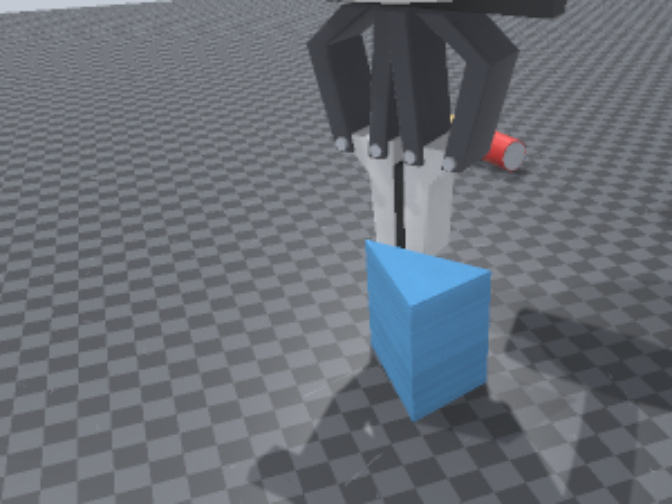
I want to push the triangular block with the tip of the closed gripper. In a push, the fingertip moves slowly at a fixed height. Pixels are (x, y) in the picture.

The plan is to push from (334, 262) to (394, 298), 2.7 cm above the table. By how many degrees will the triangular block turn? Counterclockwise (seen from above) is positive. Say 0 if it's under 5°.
0
